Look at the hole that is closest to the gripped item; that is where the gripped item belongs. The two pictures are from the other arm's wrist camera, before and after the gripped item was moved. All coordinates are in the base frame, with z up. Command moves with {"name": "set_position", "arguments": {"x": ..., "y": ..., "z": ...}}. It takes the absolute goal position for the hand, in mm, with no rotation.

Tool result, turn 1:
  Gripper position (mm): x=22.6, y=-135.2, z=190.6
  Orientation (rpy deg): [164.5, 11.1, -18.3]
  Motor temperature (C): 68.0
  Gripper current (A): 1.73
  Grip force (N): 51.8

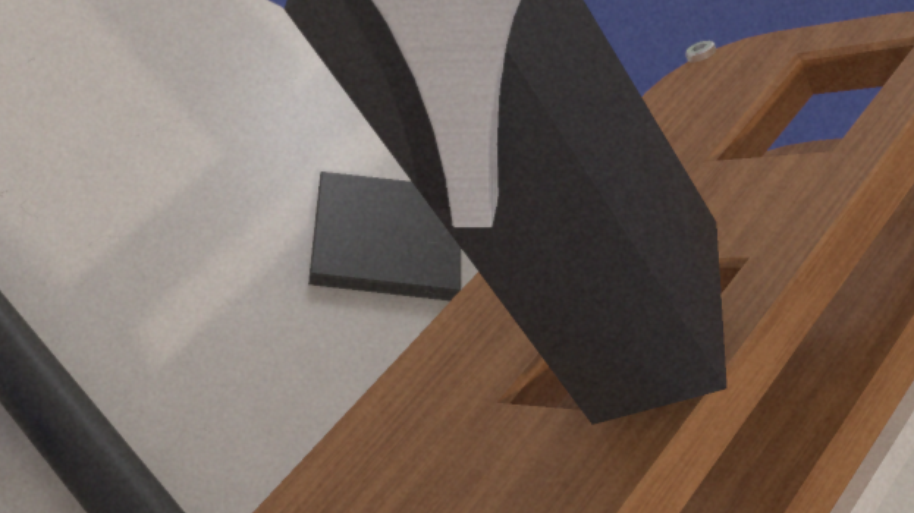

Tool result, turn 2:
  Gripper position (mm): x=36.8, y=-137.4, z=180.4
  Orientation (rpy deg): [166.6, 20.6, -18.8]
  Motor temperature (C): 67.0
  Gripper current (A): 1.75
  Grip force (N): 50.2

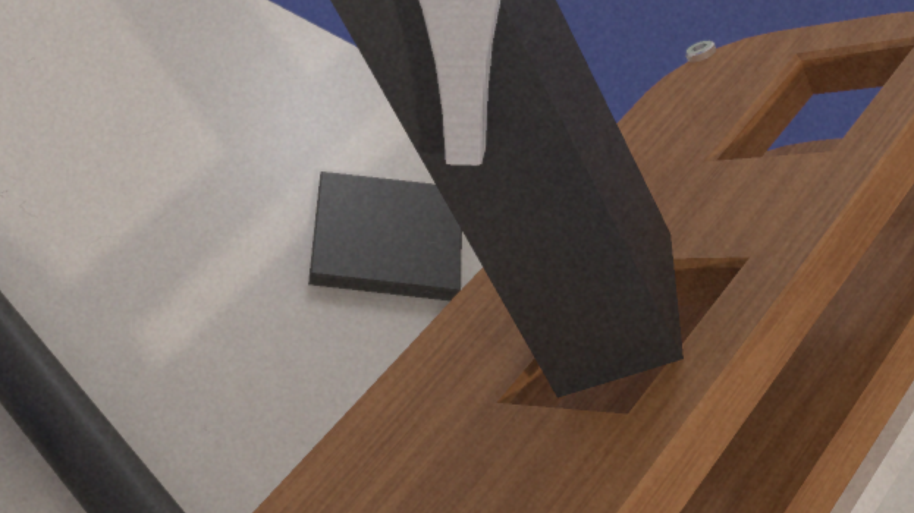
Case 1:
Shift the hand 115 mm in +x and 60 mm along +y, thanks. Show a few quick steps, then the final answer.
Now at x=36.8, y=-137.4, z=180.4
Move by x=115.0, y=60.0, z=0.0
x: 36.8 + 115.0 = 151.8
y: -137.4 + 60.0 = -77.4
z: 180.4 + 0.0 = 180.4
=> {"name": "set_position", "arguments": {"x": 151.8, "y": -77.4, "z": 180.4}}
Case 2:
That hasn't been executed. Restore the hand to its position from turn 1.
{"name": "set_position", "arguments": {"x": 22.6, "y": -135.2, "z": 190.6}}
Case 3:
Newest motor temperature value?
67.0 C
